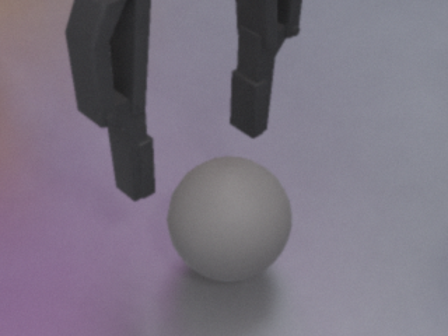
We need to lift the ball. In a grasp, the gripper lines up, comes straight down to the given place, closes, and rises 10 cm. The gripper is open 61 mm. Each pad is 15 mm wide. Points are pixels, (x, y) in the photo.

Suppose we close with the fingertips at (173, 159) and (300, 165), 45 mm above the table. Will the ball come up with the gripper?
No
